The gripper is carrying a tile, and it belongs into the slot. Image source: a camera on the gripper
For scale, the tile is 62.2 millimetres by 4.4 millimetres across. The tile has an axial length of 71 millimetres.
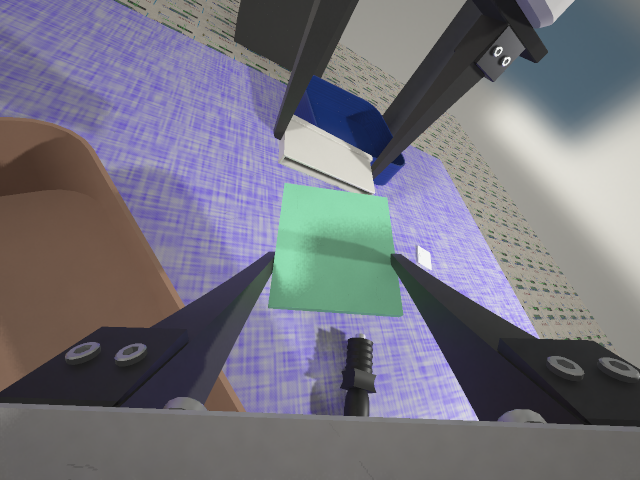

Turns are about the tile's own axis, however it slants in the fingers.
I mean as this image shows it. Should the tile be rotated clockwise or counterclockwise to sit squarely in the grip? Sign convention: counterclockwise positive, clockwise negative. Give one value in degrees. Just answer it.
11

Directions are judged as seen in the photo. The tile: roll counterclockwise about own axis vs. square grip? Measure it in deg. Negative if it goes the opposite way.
-11
